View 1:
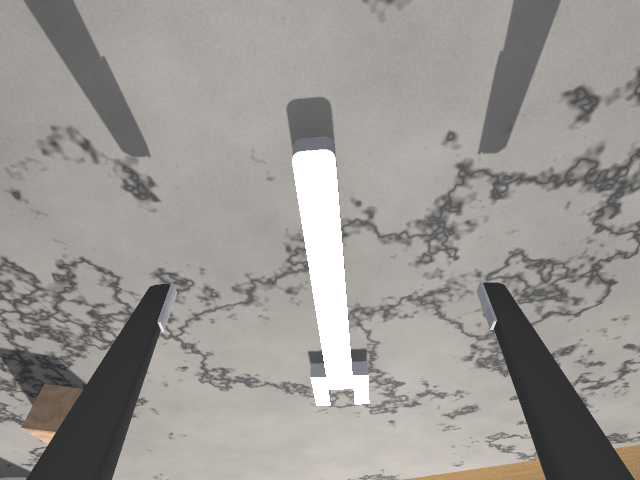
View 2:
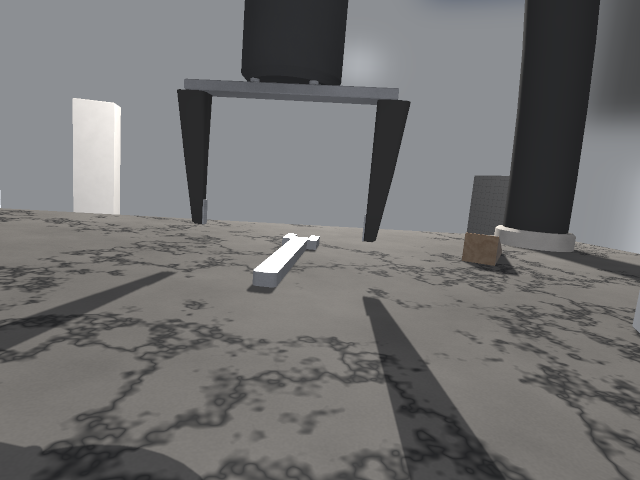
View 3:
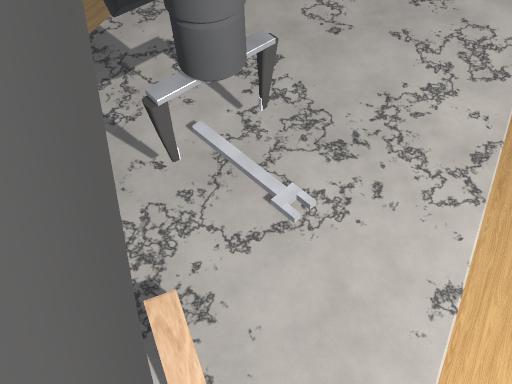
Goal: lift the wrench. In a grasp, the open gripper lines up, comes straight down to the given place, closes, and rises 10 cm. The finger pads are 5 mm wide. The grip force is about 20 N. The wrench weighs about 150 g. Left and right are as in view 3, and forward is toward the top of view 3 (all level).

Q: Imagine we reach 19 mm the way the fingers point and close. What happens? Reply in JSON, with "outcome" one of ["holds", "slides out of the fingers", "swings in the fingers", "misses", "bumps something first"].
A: {"outcome": "holds"}
